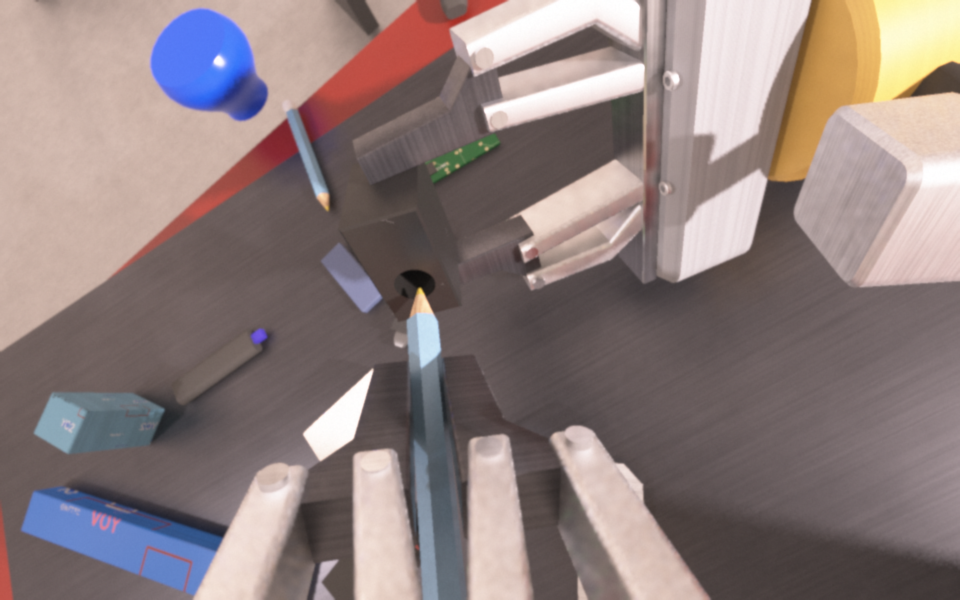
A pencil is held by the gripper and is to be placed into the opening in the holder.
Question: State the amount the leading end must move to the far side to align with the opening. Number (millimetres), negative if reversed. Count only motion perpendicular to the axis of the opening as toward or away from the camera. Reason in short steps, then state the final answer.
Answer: Leading end at (419, 289), opening at (414, 284)
Gap along the axis ≈ 0.7 mm
Pushed straight in, it lands at (419, 287)
Its miss has a component of 2.6 px to the far side
Scale that way ≈ 2.58 px/mm
Offset = 2.6 / 2.58 = 1.0 mm
Final answer: -1.0

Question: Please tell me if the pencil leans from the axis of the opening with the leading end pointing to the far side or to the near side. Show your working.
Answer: If it were straight, the pencil would be seen about 44° from end-on
It's seen about 52° from end-on
Its rear end leans 52 - 44 = 8° to the far side, so its leading end points to the near side
Final answer: near side

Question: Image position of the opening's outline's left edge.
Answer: (394, 284)

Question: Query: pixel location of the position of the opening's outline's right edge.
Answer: (435, 285)

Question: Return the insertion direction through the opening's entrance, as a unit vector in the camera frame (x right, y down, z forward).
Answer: [-0.09, -0.72, 0.69]

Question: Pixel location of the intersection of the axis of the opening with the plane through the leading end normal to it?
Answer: (414, 286)

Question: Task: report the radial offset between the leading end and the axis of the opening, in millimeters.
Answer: 1.6 mm
